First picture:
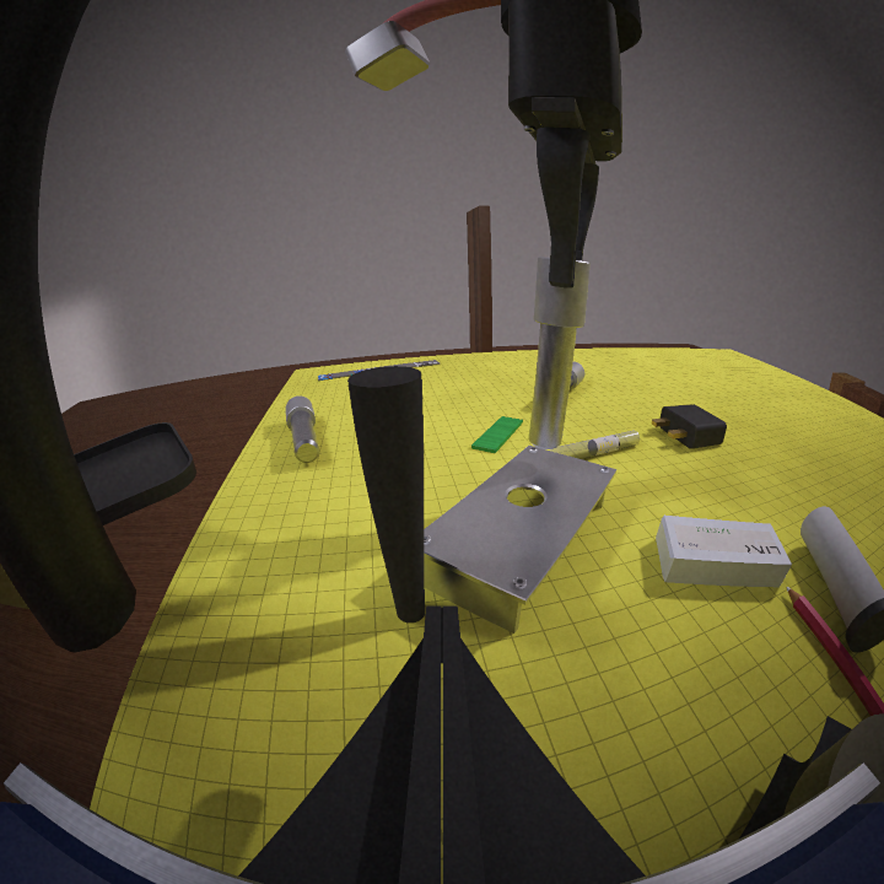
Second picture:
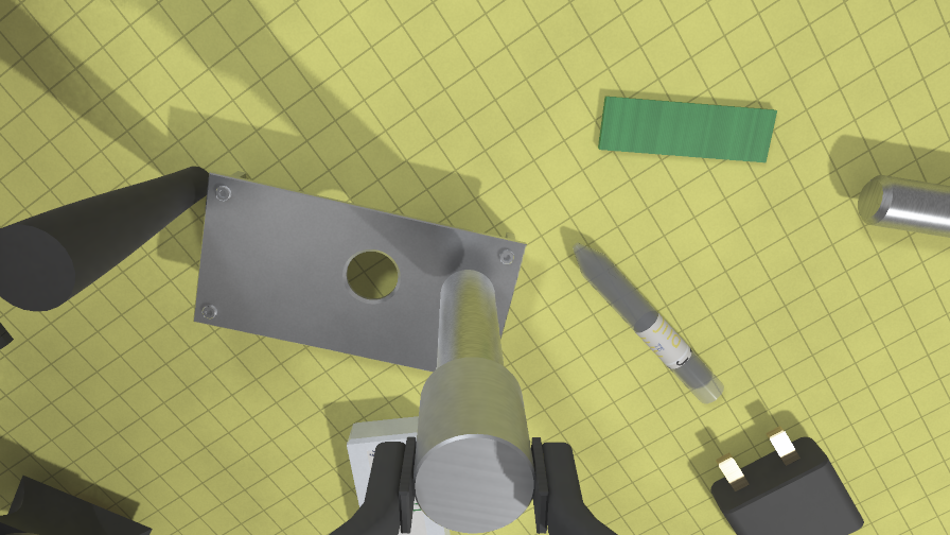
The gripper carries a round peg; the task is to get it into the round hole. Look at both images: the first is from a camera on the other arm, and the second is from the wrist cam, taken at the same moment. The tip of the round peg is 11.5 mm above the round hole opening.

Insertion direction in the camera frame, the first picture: [0.04, 0.90, 0.43]
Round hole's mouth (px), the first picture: (526, 495)
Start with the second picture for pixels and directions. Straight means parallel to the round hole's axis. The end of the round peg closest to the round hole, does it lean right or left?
It leans left.
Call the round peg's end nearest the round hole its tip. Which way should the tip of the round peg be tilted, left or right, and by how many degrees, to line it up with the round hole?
Right, 2 degrees
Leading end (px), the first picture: (544, 443)
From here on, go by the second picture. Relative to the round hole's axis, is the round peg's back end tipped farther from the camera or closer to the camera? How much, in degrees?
Farther, 3°
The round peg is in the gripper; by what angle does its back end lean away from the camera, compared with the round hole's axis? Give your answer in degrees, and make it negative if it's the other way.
3
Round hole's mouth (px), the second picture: (371, 277)
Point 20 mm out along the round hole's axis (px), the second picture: (362, 298)
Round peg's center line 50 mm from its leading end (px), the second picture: (470, 374)
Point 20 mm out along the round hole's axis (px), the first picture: (528, 456)
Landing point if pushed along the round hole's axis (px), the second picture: (467, 279)
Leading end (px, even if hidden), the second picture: (467, 292)
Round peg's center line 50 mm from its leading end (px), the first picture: (556, 347)
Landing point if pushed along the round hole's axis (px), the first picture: (542, 463)
